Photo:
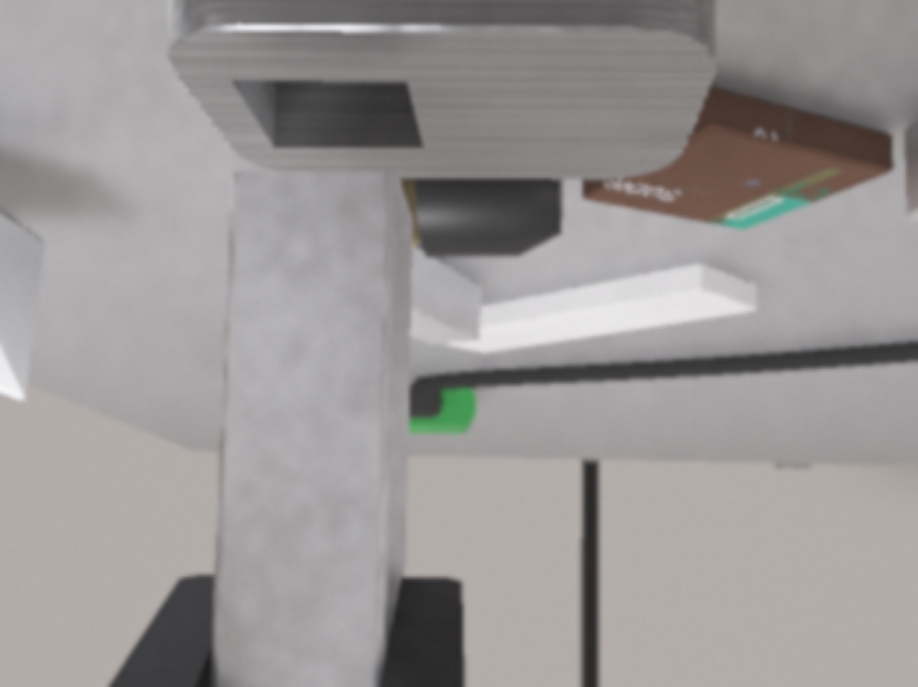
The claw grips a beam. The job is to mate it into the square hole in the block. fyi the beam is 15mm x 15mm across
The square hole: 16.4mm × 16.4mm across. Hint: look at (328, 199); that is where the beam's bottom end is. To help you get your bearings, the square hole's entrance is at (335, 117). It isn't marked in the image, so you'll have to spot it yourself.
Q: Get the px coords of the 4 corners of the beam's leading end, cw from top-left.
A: (228, 171), (396, 172), (414, 223), (269, 222)
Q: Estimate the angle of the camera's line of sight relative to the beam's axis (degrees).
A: 71.6
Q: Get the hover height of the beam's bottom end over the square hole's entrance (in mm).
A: 9.8
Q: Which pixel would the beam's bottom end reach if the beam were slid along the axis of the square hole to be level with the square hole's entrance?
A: (331, 101)
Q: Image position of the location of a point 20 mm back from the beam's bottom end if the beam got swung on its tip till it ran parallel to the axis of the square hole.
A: (321, 405)
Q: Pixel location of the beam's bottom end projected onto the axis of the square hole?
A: (332, 211)
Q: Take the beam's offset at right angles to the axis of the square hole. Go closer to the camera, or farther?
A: Farther.
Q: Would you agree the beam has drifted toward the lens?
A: Yes
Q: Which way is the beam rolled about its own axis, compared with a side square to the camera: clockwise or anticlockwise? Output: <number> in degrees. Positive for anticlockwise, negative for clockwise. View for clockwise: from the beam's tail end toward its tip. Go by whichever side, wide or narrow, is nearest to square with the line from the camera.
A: 11.3
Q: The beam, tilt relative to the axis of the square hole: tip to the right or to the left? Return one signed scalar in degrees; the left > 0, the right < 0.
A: 0.1
